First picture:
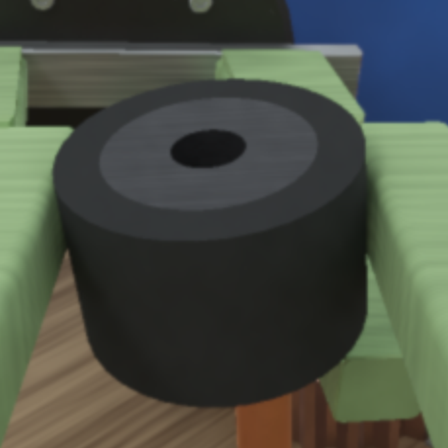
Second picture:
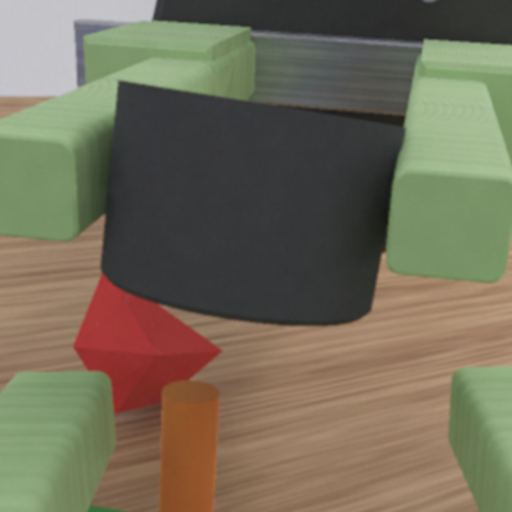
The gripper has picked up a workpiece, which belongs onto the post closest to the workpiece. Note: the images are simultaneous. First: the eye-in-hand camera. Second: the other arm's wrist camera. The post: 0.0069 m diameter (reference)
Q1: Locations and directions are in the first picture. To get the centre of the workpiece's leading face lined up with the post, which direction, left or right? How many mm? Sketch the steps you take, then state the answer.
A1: Leading end at (226, 308), post at (263, 376)
Gap along the axis ≈ 12.2 mm
Pushed straight on, it lands at (229, 395)
Its miss has a component of 34.4 px left
Scale that way ≈ 8.27 px/mm
Offset = 34.4 / 8.27 = 4.2 mm
Final answer: 4.2 mm right

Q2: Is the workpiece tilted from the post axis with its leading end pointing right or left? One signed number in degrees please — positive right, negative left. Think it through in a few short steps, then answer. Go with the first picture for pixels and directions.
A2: Leading end at (226, 308)
20 mm back along its center line: (209, 158)
If it were straight, that would be at (220, 147)
The difference has a component of 10.7 px left
At about 9.62 px/mm, that's 10.7 / 9.62 = 1.1 mm
Its rear end leans asin(1.1 / 20) = 3° that way, so its leading end points right
Final answer: 3

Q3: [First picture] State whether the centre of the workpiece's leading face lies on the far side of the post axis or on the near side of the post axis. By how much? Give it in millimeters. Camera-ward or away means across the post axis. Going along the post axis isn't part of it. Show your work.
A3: The first picture: leading end at (226, 308), post at (263, 376)
The second picture: leading end at (237, 291), post at (191, 392)
Let g be the gap along the axis, d the offset away from the first picture's camera, and s the offset to the right in the first picture
s ≈ -4.2 mm
In the first picture it looks 7.6 mm out along the axis: 0.8 g + 0.6 d + 0.01 s = 7.6
In the second picture it looks 12.0 mm out along the axis: 0.91 g - 0.4 d + 0.1 s = 12.0
Solving: g = 12.1 mm, d = -3.4 mm
Final answer: 3.4 mm to the near side

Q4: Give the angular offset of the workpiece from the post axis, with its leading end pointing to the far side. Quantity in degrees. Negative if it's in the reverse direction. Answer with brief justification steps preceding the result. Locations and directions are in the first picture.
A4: If it were straight, the workpiece would be seen about 57° from end-on
It's seen about 50° from end-on
Its rear end leans 57 - 50 = 7° to the near side, so its leading end points to the far side
Final answer: 7

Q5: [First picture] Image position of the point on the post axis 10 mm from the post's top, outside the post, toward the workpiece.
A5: (261, 307)

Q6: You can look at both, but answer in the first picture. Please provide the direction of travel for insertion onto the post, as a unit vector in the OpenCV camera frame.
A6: [0.04, 0.91, 0.41]

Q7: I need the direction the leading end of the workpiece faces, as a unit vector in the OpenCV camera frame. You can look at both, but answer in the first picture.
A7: [0.09, 0.85, 0.52]

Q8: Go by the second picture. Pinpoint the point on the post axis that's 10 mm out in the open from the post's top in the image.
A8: (194, 313)

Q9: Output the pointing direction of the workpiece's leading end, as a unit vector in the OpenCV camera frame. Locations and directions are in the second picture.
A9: [-0.16, 0.94, 0.31]

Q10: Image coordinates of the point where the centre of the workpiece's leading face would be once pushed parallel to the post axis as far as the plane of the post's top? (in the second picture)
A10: (231, 386)

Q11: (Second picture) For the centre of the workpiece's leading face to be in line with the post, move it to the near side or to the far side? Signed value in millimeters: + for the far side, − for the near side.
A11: -2.4
